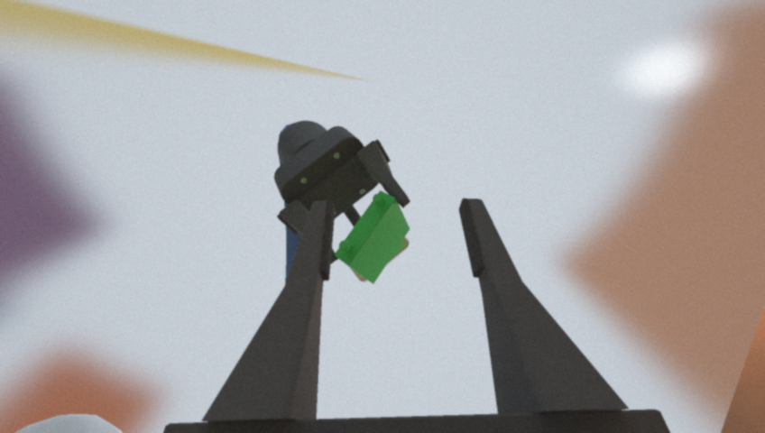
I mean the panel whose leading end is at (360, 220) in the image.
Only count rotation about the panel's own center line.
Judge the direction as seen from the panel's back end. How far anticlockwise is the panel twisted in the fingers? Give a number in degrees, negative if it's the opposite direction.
-19
